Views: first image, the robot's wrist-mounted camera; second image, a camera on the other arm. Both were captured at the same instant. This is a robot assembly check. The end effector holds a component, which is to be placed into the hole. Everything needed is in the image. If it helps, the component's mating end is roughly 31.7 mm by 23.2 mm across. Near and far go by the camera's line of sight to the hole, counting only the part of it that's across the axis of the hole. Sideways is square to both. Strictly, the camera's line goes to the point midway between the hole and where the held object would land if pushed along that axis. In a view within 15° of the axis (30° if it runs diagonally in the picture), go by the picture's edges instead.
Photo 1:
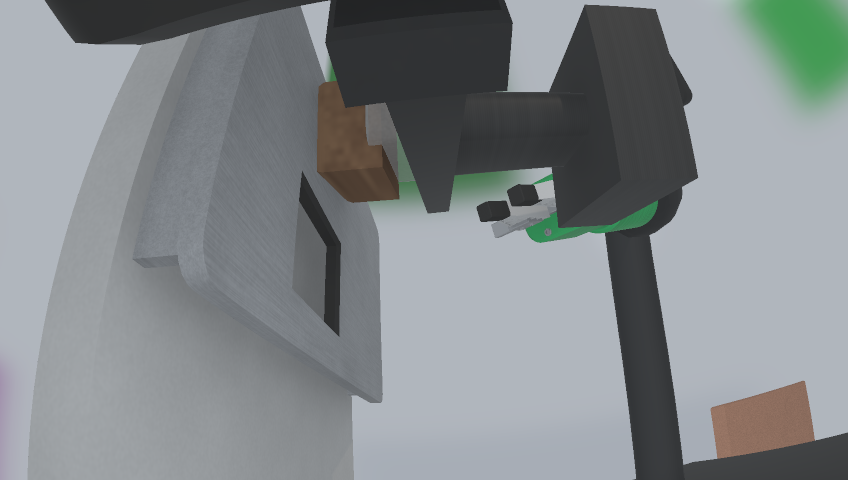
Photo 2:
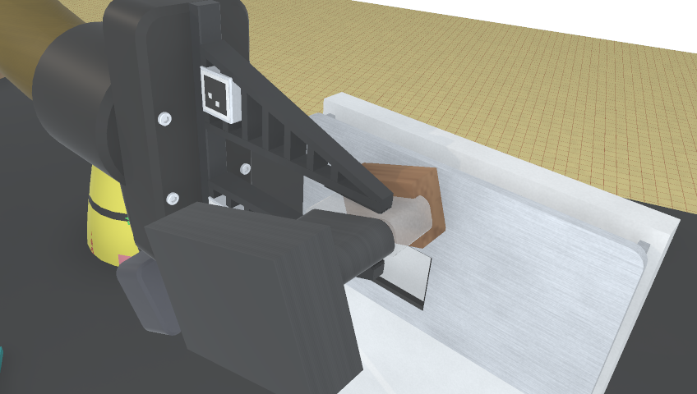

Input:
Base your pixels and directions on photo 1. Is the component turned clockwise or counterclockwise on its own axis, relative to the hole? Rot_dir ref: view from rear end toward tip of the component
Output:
Counterclockwise
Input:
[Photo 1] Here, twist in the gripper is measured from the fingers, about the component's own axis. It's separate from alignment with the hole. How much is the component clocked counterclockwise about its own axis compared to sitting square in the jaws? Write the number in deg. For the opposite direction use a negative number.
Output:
18.5
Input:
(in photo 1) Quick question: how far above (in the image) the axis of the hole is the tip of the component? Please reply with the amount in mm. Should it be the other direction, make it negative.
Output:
27.2
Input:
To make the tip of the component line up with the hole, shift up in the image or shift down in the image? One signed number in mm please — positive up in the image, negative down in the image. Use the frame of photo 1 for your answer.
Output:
-27.2
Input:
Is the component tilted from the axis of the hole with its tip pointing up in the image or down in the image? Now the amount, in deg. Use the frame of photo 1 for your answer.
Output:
Up, 1.1°
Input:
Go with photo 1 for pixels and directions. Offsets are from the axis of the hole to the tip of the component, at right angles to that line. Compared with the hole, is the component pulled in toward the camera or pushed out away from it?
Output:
Pushed out
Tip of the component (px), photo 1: (333, 148)
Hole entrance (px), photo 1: (321, 261)
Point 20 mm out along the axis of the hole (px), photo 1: (409, 254)
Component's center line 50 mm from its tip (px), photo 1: (521, 134)
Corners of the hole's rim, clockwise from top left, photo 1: (303, 176), (340, 245), (338, 332), (294, 285)
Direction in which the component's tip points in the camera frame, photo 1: [-1.00, 0.06, 0.06]
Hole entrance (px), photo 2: (390, 265)
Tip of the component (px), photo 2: (405, 193)
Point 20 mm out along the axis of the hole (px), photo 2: (358, 289)
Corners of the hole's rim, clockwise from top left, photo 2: (361, 223), (429, 259), (421, 307), (357, 270)
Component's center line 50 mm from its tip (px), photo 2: (308, 257)
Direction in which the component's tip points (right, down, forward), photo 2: [0.65, -0.38, 0.65]
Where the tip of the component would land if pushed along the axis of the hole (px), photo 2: (406, 193)
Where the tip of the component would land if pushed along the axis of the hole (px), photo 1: (331, 148)
